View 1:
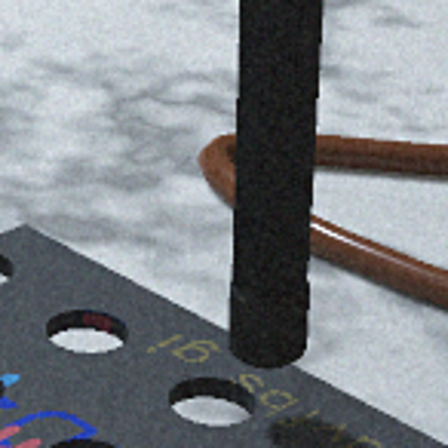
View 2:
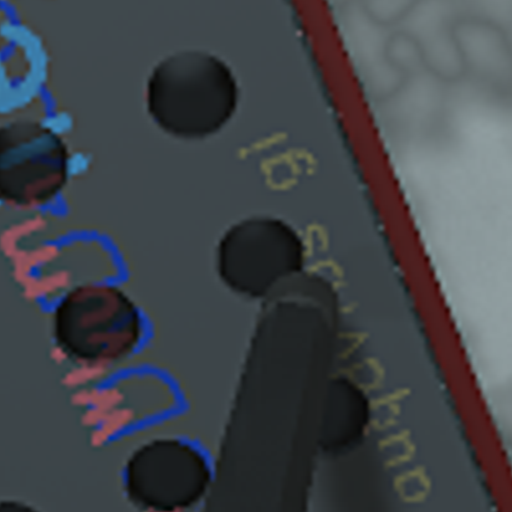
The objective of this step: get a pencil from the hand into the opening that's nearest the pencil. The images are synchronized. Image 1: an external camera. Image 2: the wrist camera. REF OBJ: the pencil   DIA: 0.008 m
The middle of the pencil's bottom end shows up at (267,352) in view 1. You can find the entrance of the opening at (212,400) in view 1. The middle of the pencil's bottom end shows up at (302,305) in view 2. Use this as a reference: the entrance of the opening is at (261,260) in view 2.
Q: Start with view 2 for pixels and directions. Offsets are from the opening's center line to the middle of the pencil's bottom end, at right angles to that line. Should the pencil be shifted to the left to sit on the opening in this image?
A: Yes
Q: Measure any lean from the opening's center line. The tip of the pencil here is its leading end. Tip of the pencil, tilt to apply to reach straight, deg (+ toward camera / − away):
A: -2.5°
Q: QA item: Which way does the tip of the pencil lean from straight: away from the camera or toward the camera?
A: The tip leans 2.5° toward the camera.
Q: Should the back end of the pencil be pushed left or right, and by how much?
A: Right, 6.6°
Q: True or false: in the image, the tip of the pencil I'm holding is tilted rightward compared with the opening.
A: True
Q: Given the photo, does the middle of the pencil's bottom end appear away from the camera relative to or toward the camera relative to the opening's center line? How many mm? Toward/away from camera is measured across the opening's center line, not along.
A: 3 mm away
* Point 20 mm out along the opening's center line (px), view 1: (231,234)
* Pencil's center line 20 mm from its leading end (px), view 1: (274,187)
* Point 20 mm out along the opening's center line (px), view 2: (263,314)
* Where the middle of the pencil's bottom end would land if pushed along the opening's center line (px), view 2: (300,286)
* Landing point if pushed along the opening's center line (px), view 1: (259,408)
